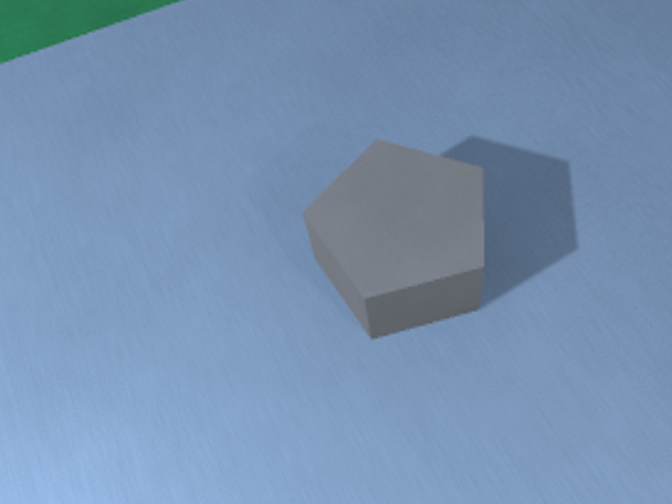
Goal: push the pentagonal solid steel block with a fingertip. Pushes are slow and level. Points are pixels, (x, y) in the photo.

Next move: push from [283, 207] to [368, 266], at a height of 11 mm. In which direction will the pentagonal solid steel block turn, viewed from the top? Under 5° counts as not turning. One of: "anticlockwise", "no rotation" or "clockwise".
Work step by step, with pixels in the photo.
In the photo, it goes mostly right.
The center of mass is at [403, 238]. Projected to the push's height, it's at [404, 245].
The push's line passes below the center of mass.
Pushing right, below the center of mass, turns it counterclockwise.
Answer: anticlockwise
